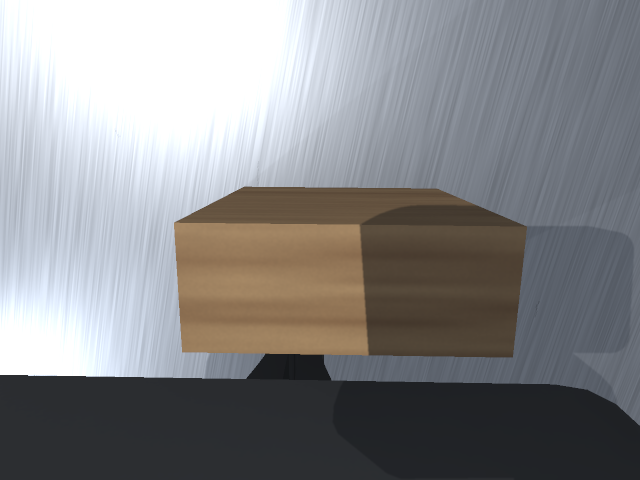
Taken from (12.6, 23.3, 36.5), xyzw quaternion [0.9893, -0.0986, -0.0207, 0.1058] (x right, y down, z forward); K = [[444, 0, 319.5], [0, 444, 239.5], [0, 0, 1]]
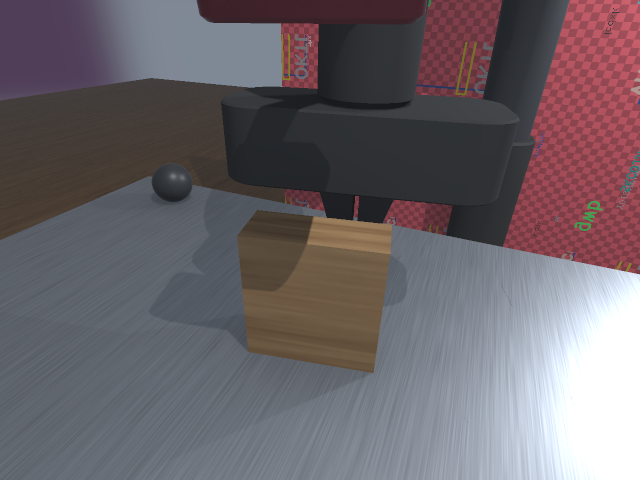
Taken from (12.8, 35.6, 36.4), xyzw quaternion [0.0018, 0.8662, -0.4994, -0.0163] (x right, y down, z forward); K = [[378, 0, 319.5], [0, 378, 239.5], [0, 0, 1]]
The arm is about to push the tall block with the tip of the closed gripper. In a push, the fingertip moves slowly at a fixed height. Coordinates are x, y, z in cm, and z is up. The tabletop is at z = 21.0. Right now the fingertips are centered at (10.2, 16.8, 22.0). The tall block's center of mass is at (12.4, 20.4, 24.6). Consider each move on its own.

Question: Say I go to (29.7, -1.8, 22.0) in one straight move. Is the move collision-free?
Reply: No

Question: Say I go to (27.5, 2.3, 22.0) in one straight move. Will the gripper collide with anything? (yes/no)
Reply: yes

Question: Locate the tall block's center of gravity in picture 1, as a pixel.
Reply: (342, 249)

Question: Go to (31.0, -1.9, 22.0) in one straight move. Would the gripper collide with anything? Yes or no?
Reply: Yes

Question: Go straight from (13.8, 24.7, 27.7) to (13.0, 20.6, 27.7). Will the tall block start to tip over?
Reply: Yes.

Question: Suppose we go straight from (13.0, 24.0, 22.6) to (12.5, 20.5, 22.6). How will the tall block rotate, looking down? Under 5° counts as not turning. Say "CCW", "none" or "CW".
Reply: none

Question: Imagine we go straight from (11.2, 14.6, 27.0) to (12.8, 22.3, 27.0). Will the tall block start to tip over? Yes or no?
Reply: Yes
